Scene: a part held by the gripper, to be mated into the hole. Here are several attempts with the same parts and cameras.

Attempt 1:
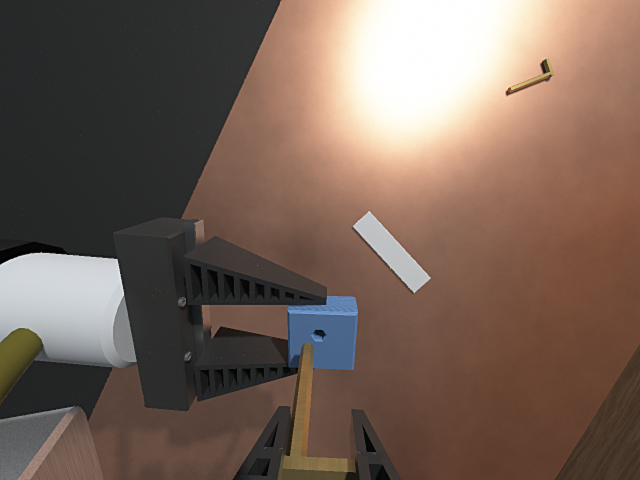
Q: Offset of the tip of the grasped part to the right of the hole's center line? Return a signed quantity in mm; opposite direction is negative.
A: -4.9
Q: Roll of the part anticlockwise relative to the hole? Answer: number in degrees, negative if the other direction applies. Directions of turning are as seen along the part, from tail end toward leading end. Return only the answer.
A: 0
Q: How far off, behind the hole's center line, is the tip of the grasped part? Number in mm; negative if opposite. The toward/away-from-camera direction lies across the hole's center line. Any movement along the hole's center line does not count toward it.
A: +0.4
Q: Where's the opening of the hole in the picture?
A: [318, 335]
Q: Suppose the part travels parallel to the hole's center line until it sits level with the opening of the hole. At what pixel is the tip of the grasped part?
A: [309, 335]

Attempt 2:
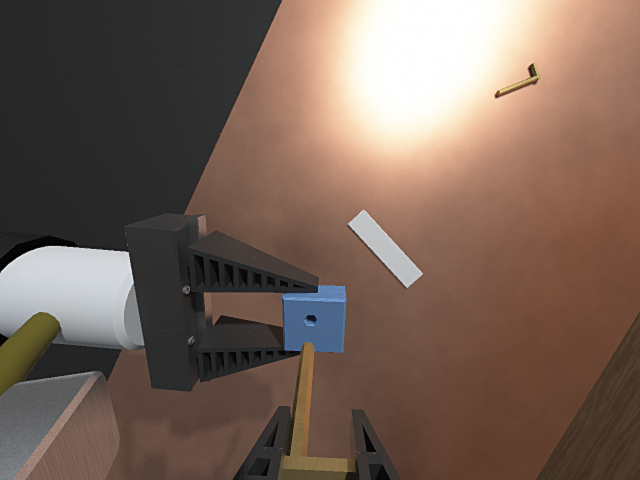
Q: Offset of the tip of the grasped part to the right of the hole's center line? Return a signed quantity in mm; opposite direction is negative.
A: 0.0
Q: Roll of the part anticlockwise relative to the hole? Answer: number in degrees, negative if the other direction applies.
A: 0
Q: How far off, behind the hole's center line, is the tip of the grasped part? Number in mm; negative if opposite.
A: 0.0
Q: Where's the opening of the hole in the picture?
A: [310, 320]
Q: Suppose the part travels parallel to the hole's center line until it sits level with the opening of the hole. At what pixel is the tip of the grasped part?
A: [310, 320]

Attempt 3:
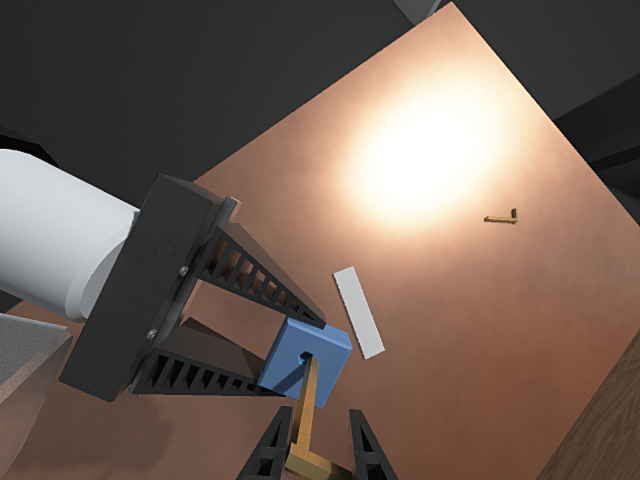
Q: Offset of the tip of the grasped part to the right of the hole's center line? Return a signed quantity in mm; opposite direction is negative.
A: +3.5
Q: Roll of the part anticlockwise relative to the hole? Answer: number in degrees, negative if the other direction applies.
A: +1
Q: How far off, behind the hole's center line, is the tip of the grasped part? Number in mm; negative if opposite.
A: +1.6
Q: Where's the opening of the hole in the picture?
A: [305, 358]
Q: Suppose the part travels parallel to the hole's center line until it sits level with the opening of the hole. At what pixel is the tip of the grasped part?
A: [313, 361]

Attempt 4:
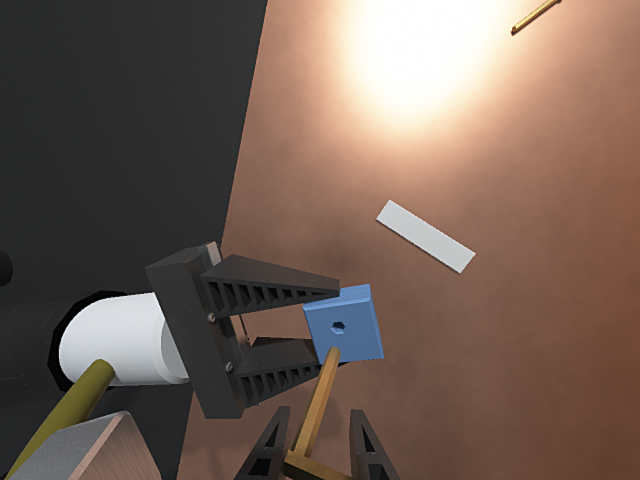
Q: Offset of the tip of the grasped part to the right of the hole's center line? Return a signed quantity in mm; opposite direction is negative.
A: -0.4
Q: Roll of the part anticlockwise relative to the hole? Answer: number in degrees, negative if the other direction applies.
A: -21
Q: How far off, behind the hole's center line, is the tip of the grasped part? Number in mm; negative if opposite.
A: +5.1
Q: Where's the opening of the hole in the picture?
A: [338, 327]
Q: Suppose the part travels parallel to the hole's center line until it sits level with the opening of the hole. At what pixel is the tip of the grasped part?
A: [336, 336]
